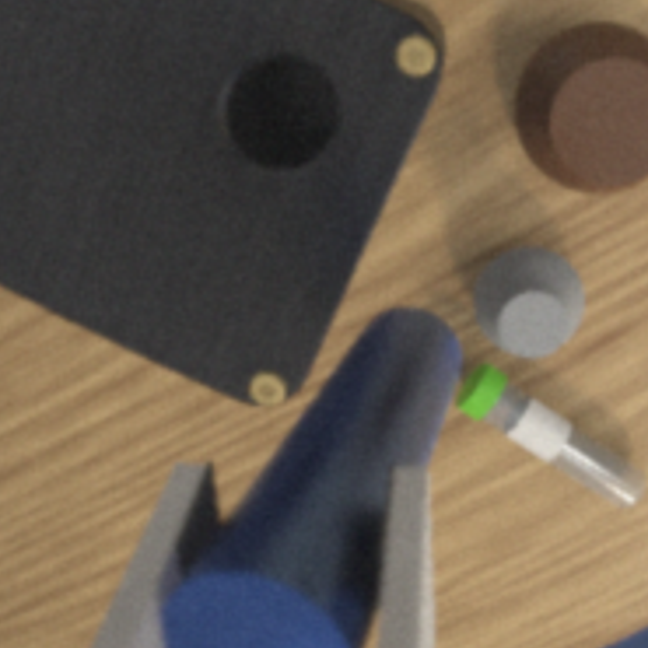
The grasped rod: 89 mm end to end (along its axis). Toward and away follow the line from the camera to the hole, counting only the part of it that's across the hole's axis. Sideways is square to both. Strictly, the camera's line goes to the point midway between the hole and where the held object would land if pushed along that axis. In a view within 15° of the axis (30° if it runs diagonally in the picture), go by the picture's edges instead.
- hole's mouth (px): [279, 115]
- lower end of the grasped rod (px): [408, 357]
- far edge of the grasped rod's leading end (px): [387, 402]
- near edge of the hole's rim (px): [300, 63]
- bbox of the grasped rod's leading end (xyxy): [355, 306, 461, 407]
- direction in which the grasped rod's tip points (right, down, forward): [0.09, -0.10, 0.99]
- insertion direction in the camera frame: [-0.02, -0.16, 0.99]
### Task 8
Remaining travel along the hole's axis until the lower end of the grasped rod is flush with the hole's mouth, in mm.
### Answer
Can't tell exactly from nearly end-on: probably 0 to 16 mm. A side view would settle it.
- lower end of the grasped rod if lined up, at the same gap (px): [277, 116]
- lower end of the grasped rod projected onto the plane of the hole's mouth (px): [408, 355]
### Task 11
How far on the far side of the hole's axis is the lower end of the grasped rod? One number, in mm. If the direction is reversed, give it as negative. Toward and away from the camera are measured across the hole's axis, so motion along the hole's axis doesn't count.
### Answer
28.3
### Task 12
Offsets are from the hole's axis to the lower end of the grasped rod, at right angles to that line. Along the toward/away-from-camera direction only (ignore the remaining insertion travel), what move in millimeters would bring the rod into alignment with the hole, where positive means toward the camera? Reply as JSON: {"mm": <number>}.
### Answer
{"mm": 28.3}
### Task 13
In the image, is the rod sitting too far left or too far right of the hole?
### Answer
Right
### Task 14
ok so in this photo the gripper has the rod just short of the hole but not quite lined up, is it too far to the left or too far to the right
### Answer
too far to the right
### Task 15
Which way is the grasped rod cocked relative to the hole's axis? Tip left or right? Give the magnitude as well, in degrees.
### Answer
right, 7°
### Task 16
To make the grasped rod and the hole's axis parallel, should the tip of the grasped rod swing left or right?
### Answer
left
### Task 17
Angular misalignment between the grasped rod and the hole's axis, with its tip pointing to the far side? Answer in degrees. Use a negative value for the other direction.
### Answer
1
